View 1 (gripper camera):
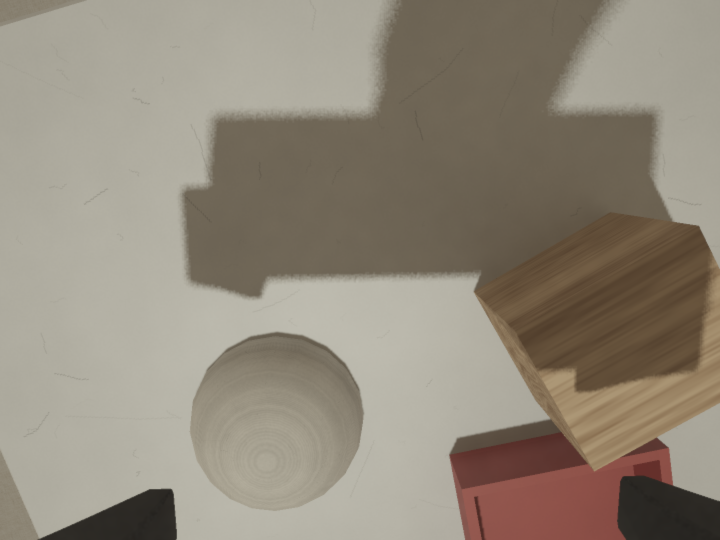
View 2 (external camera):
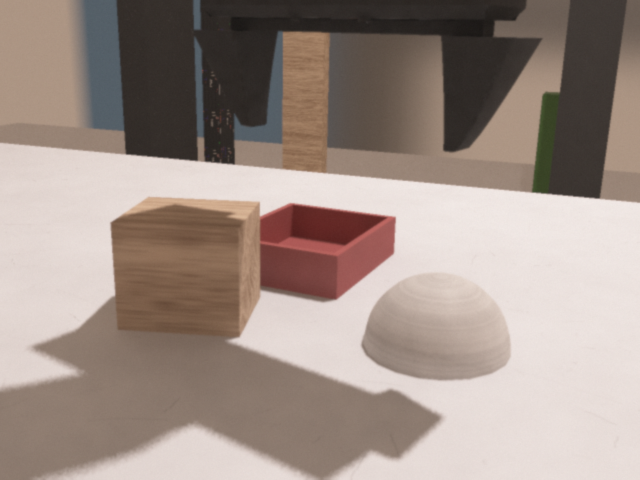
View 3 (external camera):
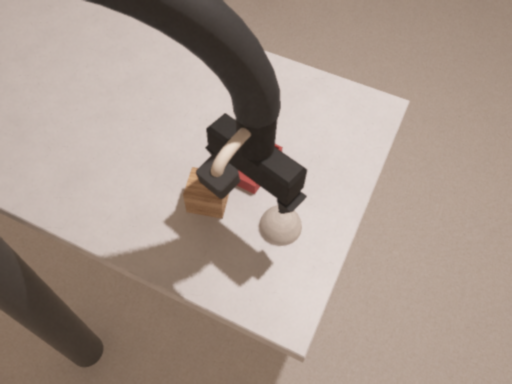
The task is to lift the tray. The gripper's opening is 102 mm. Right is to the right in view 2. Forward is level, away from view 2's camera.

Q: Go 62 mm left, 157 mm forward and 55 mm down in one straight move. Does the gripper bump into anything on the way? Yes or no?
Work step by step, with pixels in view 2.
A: Path of the gripper's tip: (345, 137) to (243, 182)
Height above the table: 98 mm to 43 mm
Nothing is in the way.
Answer: No
